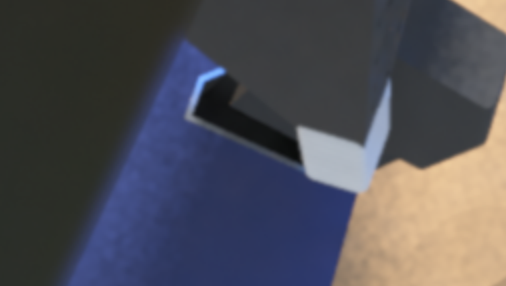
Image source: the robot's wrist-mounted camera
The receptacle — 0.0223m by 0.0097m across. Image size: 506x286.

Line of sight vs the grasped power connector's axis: 27 degrees
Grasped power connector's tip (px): [310, 113]
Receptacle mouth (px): [267, 118]
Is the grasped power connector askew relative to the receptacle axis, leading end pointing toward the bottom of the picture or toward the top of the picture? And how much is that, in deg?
1 degree up
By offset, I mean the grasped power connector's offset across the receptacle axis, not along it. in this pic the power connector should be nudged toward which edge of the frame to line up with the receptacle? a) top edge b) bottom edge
a
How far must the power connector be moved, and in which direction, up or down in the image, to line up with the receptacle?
2.0 mm up
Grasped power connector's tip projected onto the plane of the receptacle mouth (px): [278, 132]
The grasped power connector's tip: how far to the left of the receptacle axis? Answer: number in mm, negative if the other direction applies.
-1.8
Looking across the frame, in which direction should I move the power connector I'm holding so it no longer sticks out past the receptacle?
To the left.
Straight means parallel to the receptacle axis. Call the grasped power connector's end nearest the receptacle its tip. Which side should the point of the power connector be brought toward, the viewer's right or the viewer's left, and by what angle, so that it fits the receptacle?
The viewer's left, 3°
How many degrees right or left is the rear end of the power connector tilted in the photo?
3° left.
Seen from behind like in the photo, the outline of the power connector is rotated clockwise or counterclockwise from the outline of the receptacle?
clockwise
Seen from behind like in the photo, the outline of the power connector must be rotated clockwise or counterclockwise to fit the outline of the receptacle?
counterclockwise
